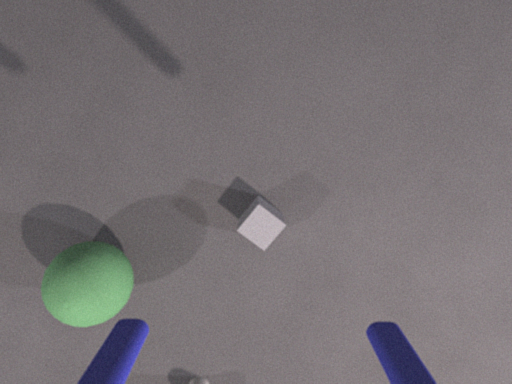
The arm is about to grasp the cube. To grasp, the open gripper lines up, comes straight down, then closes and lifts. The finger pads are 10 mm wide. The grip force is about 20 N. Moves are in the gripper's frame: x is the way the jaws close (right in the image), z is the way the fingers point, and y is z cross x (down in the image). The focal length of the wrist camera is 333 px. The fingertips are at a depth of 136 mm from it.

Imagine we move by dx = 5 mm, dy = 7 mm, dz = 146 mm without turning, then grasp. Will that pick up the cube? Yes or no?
Yes

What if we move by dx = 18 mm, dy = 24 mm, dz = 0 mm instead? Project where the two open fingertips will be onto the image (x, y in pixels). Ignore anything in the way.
[196, 378] and [402, 380]

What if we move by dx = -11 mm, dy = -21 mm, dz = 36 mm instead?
[147, 243] and [323, 245]

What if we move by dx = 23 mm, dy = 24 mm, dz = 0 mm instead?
[208, 377] and [414, 379]

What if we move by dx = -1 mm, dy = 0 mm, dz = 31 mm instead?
[167, 287] and [343, 290]

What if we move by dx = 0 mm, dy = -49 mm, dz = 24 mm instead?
[159, 195] and [358, 198]

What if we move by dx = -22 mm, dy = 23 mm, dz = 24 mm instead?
[122, 335] and [300, 337]
